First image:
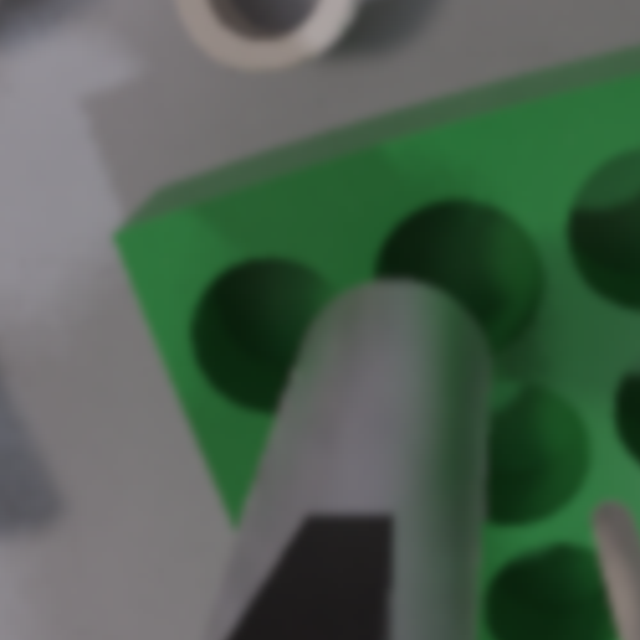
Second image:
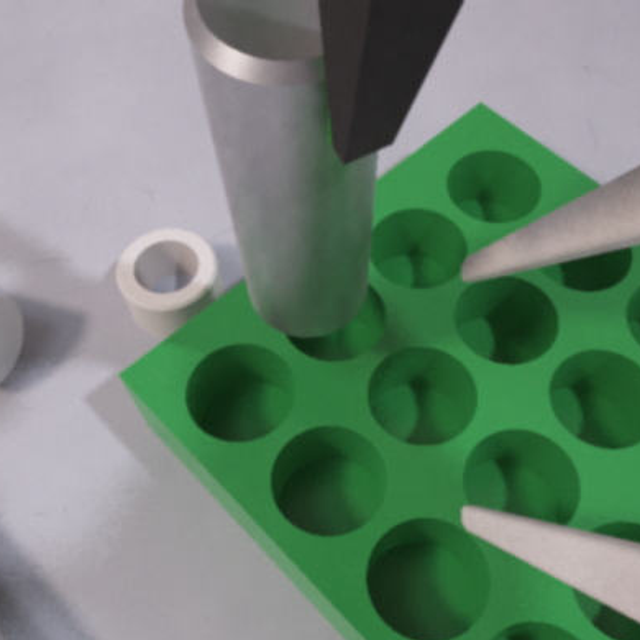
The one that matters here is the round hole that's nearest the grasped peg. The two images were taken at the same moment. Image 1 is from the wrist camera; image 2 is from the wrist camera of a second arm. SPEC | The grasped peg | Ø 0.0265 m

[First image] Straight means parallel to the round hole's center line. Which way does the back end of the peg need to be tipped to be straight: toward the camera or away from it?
The back end needs to be tipped toward the camera.

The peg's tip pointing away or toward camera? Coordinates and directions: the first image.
toward

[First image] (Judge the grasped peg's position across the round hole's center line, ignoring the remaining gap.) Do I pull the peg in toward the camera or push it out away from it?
Pull it in toward the camera, 5.0 mm.

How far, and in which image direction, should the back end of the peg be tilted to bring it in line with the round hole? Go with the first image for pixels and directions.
2° to the right

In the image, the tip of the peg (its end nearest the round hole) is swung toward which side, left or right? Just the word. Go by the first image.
right
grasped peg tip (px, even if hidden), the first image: [397, 361]
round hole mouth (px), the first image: [458, 282]
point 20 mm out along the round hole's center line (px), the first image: [456, 324]
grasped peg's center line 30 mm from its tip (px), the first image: [373, 477]
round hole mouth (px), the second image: [333, 315]
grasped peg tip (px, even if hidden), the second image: [308, 287]
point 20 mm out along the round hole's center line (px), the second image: [332, 269]
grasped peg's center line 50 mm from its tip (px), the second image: [296, 136]
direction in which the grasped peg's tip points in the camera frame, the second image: [-0.01, 0.34, 0.94]
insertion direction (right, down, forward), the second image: [0.00, 0.44, 0.90]
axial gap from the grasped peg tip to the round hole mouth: 23.7 mm
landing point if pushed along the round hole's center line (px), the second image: [312, 340]
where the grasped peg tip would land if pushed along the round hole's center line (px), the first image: [406, 307]
